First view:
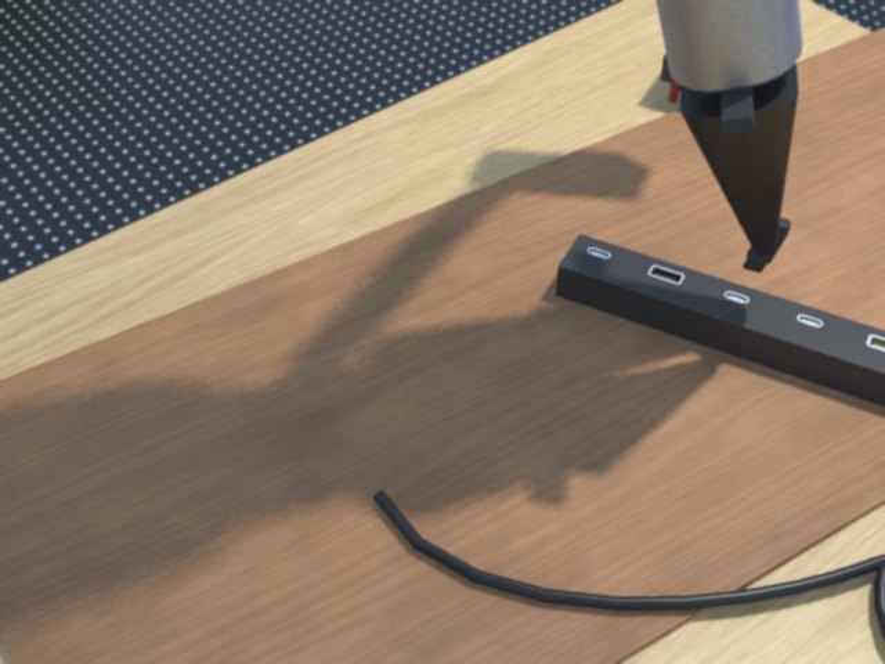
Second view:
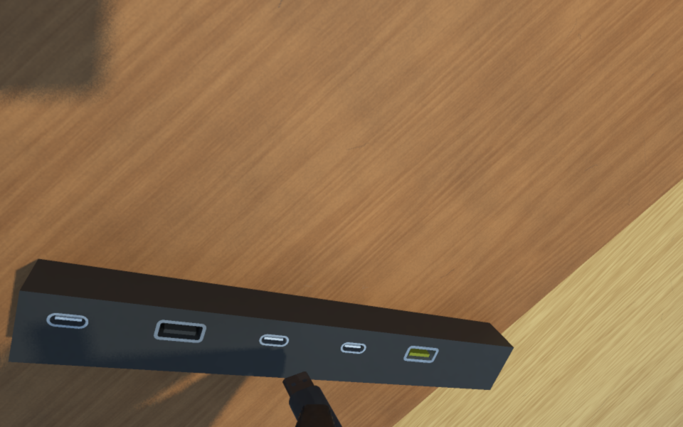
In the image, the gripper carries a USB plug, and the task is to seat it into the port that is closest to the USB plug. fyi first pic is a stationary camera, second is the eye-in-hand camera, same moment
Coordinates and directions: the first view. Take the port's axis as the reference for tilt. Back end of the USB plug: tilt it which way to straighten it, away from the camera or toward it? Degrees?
Away from the camera, 5°

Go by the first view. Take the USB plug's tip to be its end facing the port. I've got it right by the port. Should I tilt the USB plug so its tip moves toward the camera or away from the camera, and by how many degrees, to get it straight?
Tip toward the camera, 5°

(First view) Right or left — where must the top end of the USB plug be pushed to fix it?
It must be pushed to the left.

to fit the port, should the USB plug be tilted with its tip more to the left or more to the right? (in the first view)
right

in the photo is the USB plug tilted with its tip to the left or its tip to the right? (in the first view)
left

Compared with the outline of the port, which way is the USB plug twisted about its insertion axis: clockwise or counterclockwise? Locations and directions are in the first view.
It's twisted counterclockwise.

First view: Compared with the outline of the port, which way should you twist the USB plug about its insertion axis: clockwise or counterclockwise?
Twist it clockwise.

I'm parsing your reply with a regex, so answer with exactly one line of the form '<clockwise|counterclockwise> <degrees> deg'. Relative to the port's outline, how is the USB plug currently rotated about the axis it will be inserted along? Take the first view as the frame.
counterclockwise 18 deg

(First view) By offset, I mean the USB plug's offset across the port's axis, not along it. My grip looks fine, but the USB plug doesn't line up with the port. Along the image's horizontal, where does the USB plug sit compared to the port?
To the right of it.

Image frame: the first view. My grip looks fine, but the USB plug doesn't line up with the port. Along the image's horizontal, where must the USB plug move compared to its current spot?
To the left of it.

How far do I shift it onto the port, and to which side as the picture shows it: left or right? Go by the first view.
3.4 mm to the left
